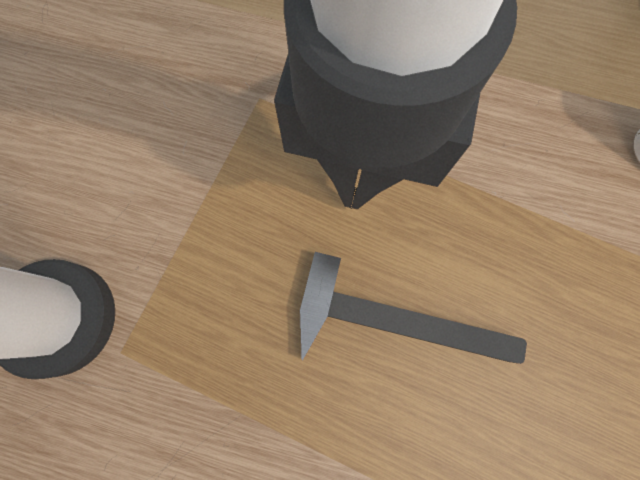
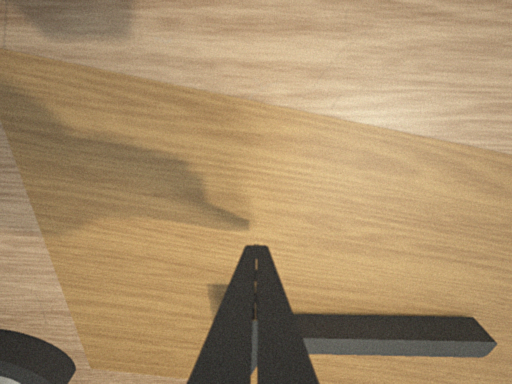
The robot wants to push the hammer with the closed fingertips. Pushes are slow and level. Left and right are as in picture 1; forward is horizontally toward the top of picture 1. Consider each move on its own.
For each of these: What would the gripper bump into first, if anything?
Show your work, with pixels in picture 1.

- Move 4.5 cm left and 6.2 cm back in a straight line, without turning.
Path of the gripper's tip: [351, 204] to [296, 280]
Height above the table: 1.5 cm to 1.5 cm
After 4.6 cm, a finger hits the hammer at [315, 253].
Answer: The hammer

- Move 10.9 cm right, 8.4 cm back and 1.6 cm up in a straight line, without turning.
Path of the gripper's tip: [351, 204] to [504, 308]
Height above the table: 1.5 cm to 3.1 cm
Nothing is in the way.
Answer: Nothing

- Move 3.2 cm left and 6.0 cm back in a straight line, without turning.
Path of the gripper's tip: [351, 204] to [312, 278]
Height above the table: 1.5 cm to 1.5 cm
After 4.5 cm, a finger hits the hammer at [317, 252].
Answer: The hammer

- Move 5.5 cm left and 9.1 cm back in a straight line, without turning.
Path of the gripper's tip: [351, 204] to [282, 318]
Height above the table: 1.5 cm to 1.5 cm
After 4.5 cm, a finger hits the hammer at [315, 253].
Answer: The hammer
